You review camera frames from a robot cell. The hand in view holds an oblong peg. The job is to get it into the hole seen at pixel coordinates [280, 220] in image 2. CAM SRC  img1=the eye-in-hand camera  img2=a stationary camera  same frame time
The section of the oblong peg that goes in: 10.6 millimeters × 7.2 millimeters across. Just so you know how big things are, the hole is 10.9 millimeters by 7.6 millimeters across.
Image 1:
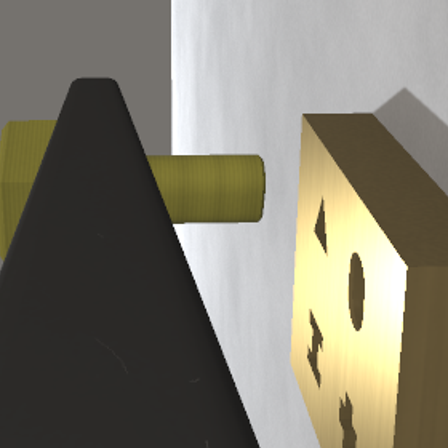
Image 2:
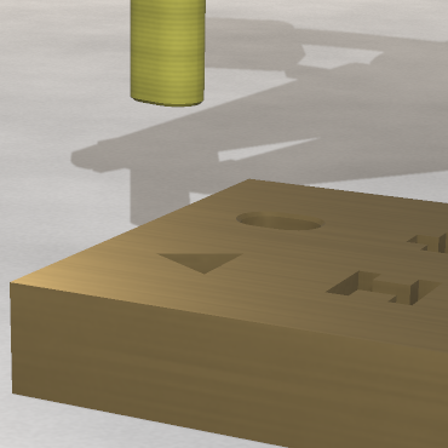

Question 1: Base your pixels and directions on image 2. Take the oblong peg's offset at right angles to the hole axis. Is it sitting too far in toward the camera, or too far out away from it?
Too far out away from it
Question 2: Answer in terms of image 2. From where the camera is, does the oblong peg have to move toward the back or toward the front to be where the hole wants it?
front
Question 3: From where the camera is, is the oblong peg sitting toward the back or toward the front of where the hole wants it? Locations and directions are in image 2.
back
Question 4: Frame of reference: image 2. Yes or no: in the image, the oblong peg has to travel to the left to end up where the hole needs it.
No
